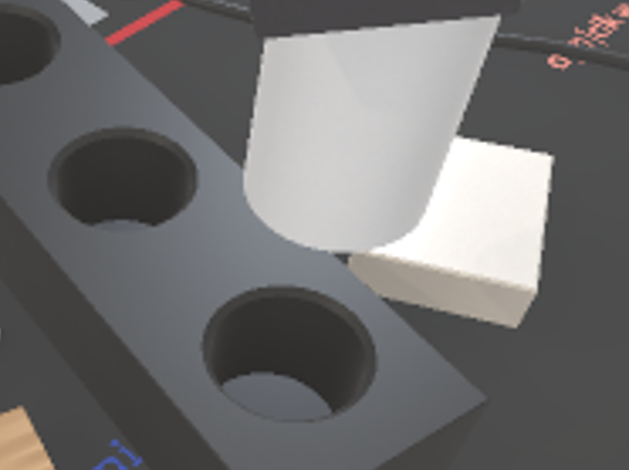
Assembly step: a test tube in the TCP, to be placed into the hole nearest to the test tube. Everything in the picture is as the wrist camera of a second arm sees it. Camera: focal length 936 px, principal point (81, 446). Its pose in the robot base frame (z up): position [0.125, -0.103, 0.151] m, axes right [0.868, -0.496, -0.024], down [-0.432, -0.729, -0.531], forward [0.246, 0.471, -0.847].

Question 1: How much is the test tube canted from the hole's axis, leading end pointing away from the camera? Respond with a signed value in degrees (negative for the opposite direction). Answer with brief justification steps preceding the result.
If it were straight, the test tube would be seen about 49° from end-on
It's seen about 49° from end-on
Its tail end leans 49 - 49 = 0°
So: 0
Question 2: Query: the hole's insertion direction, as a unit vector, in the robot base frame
[0.00, 0.00, -1.00]
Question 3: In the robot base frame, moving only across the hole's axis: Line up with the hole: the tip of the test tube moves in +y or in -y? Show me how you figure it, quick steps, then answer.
Move right ≈ -0.3 mm, along [0.67, -0.74, 0.00]
Move away from the camera ≈ -2.2 mm, along [0.74, 0.67, 0.00]
y: -0.3 × -0.74 + -2.2 × 0.67 = -1.3 mm
So: -y
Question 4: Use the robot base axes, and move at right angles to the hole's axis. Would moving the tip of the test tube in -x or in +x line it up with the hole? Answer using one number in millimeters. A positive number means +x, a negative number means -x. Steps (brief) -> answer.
Move right ≈ -0.3 mm, along [0.67, -0.74, 0.00]
Move away from the camera ≈ -2.2 mm, along [0.74, 0.67, 0.00]
x: -0.3 × 0.67 + -2.2 × 0.74 = -1.8 mm
So: -1.8
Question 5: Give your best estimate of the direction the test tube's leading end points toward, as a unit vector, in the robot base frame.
[0.00, 0.00, -1.00]
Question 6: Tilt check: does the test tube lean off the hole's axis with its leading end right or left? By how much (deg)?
0°
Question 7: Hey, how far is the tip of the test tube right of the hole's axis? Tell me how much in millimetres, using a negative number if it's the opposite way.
+0.3
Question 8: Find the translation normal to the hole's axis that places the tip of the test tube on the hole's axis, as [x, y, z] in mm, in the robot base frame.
[-1.8, -1.3, 0.0]
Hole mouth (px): (288, 350)
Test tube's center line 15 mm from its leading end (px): (358, 98)
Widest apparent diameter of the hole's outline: 160 px
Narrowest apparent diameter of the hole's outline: 122 px
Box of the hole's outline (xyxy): [209, 291, 368, 415]
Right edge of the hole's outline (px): (367, 369)
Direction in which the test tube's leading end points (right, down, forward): [0.02, 0.53, 0.85]
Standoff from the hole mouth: 32.8 mm
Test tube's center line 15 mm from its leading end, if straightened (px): (358, 98)
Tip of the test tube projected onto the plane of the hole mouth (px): (293, 341)
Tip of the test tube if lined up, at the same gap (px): (328, 201)
